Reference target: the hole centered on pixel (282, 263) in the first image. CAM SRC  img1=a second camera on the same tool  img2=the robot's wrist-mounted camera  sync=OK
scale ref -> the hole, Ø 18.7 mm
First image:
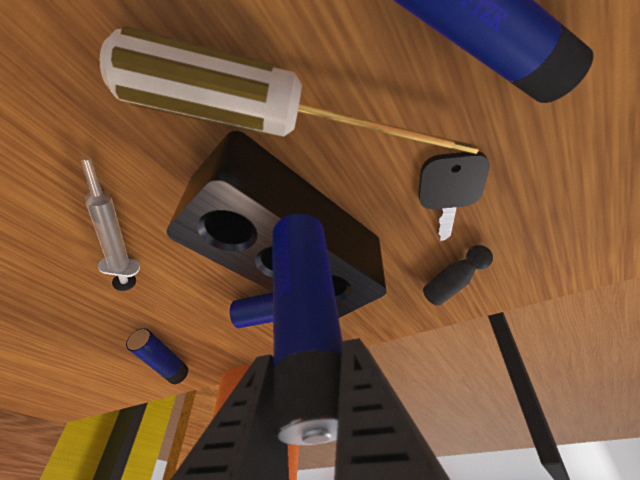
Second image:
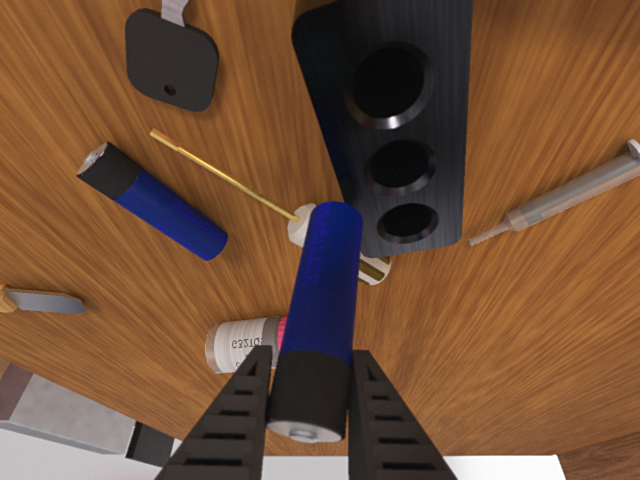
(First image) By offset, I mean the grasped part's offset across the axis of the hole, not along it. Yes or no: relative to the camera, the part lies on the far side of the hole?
No

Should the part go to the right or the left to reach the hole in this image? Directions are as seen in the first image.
The left

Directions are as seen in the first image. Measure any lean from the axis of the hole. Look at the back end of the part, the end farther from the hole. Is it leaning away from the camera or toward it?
Toward it

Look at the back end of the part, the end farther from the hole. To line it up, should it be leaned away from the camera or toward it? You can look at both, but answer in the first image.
Away

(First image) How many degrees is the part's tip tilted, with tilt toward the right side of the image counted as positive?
-6.8°
